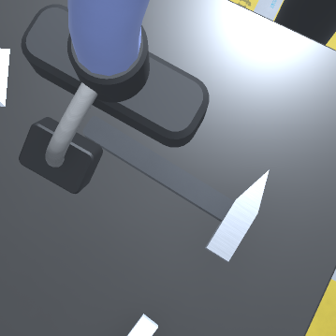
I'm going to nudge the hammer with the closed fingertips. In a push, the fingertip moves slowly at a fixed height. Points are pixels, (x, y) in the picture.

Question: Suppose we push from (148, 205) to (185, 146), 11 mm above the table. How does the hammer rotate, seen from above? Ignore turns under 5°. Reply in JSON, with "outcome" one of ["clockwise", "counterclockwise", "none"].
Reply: {"outcome": "clockwise"}
